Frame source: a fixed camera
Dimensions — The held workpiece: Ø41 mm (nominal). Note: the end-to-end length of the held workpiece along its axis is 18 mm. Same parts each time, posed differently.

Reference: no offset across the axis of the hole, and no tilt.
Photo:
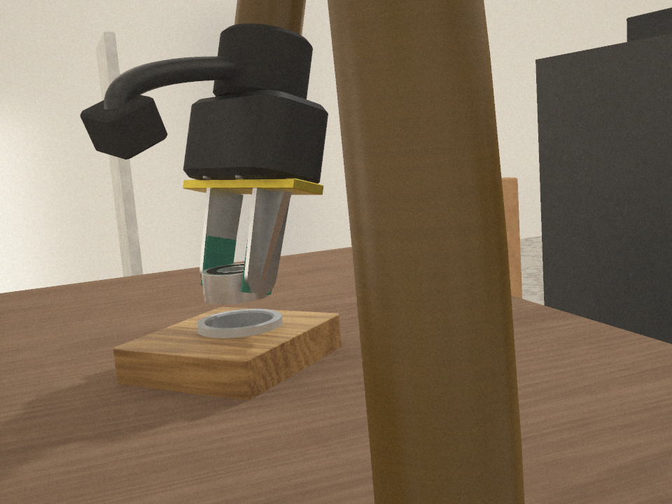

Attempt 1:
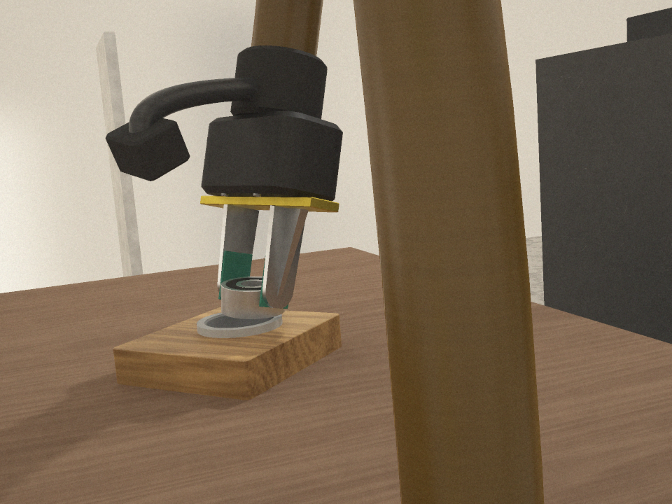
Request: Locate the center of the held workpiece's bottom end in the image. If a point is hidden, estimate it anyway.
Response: (253, 310)
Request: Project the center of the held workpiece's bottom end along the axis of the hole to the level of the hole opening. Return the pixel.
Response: (253, 313)

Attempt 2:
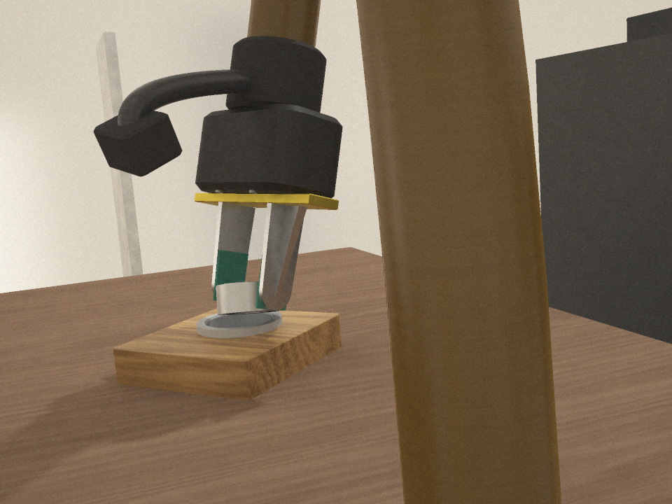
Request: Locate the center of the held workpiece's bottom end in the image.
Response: (251, 312)
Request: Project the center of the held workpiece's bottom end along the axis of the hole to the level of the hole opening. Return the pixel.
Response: (251, 321)

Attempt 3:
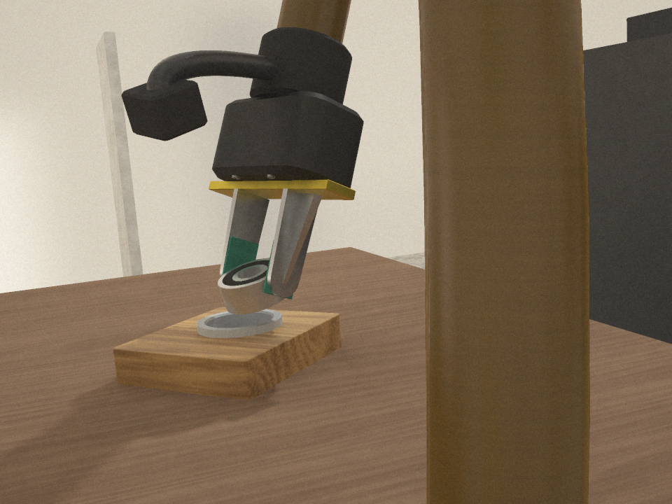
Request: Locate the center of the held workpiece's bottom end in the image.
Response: (258, 298)
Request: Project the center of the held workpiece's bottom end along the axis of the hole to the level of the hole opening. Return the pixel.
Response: (260, 320)

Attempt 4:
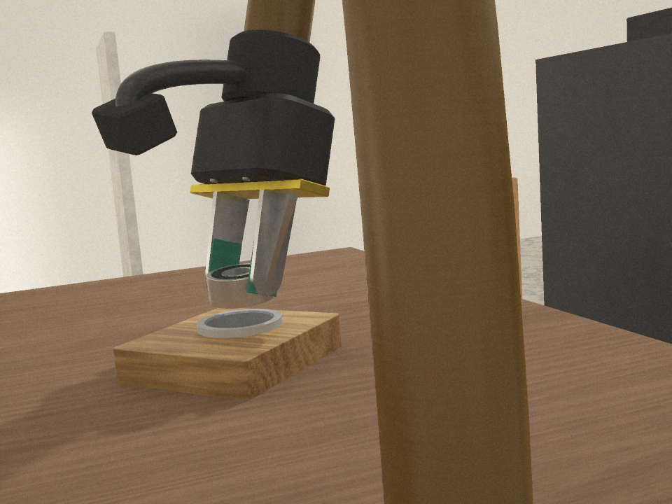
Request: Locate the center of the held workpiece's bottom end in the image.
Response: (242, 298)
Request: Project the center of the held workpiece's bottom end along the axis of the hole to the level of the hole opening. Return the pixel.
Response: (244, 317)

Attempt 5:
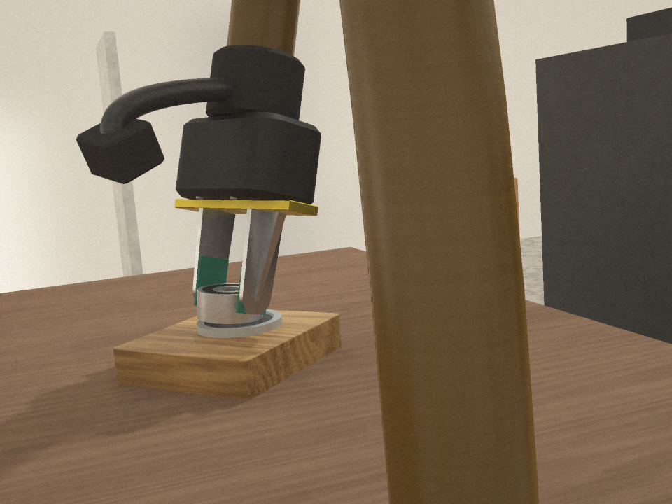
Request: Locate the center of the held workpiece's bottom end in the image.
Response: (230, 316)
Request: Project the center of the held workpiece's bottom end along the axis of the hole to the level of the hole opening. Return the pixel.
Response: (230, 319)
